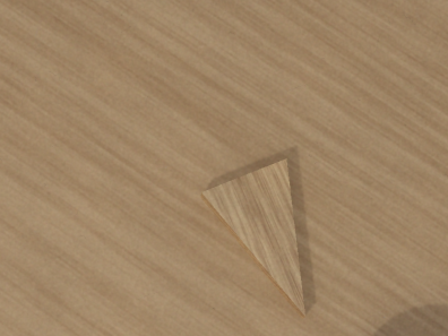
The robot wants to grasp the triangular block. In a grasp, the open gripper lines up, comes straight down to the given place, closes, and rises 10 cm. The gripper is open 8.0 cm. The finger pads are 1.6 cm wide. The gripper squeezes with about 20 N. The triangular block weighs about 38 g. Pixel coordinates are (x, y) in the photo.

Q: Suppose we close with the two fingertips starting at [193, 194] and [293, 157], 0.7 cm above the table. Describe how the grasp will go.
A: It's held firmly, and lifts cleanly.
